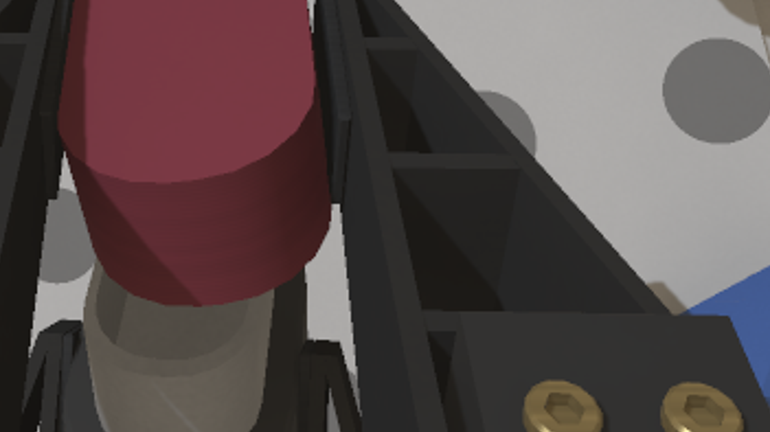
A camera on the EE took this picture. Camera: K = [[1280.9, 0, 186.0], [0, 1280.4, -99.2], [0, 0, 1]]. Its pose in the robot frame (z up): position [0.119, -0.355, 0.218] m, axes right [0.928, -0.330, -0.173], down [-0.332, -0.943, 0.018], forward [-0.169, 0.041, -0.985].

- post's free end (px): (182, 248)
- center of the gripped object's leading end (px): (211, 155)
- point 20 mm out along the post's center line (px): (169, 105)
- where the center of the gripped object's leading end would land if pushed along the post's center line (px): (217, 244)
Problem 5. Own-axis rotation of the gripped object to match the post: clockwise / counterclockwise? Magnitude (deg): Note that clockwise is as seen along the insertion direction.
clockwise, 8 deg
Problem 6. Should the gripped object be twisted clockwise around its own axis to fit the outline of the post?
yes
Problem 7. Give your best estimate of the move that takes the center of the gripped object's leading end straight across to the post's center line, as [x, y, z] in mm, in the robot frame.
[-3.6, 0.9, 0.8]
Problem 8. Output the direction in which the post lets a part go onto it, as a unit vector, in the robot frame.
[-0.31, -0.79, -0.52]
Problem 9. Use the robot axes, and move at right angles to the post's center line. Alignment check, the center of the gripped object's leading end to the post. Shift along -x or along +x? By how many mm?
-x, 3.6 mm
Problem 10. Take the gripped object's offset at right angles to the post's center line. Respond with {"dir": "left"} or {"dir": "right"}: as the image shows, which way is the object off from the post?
{"dir": "right"}
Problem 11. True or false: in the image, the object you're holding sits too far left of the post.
False
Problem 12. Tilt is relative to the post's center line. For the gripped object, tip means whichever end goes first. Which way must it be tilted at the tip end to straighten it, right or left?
left
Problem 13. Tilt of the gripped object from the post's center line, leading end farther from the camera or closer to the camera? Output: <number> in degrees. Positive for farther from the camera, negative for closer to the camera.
1
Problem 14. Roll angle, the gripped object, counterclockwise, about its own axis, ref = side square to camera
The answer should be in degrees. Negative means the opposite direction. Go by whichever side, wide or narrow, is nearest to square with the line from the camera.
-8
